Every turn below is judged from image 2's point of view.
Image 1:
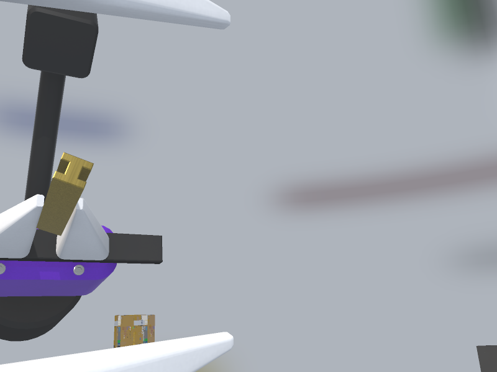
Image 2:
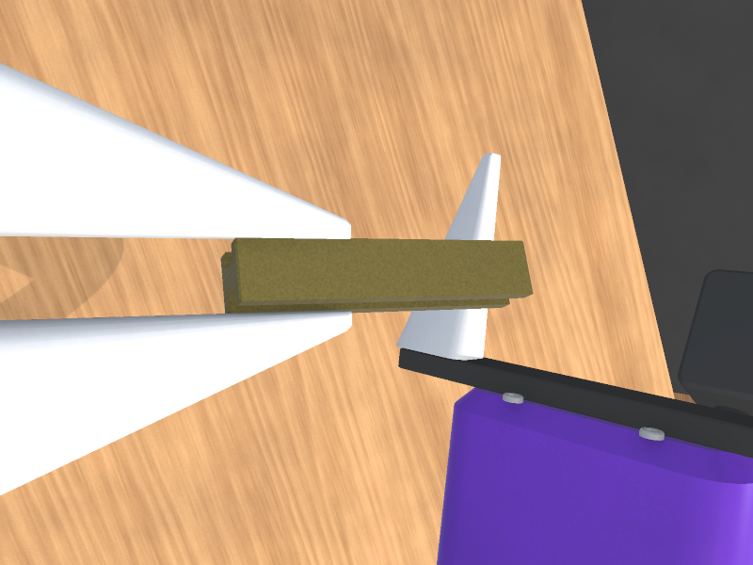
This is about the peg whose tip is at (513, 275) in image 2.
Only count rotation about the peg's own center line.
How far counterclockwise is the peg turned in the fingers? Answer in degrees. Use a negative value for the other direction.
16

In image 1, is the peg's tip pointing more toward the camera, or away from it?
Toward

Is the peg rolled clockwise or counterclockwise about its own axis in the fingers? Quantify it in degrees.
Counterclockwise, 16°
